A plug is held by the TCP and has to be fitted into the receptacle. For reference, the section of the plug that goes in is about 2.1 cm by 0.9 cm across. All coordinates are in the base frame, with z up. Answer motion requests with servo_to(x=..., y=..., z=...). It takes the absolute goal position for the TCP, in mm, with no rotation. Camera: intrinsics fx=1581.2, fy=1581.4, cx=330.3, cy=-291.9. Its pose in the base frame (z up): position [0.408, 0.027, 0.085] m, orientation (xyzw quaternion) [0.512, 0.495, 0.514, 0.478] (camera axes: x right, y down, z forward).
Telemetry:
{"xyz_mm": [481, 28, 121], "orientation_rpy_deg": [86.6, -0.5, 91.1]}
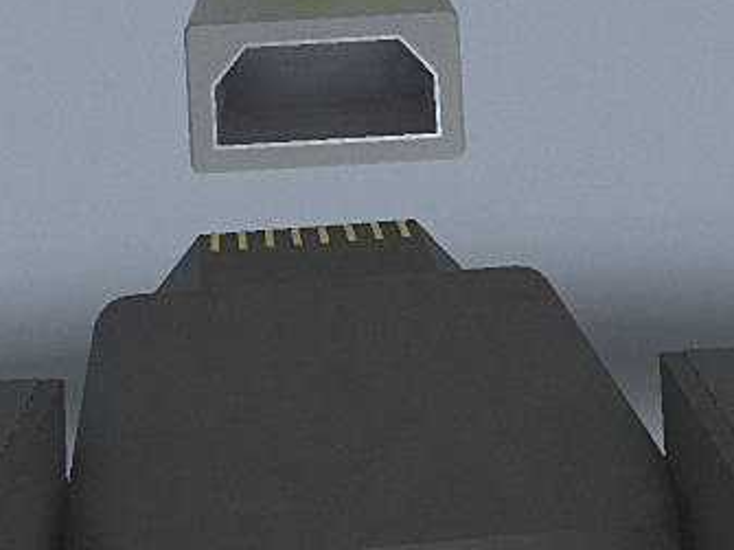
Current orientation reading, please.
[86.6, -0.5, 91.1]
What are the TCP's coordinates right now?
[481, 28, 121]
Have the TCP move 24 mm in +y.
servo_to(x=481, y=52, z=121)
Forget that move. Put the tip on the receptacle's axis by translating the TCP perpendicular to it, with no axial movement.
servo_to(x=481, y=30, z=118)
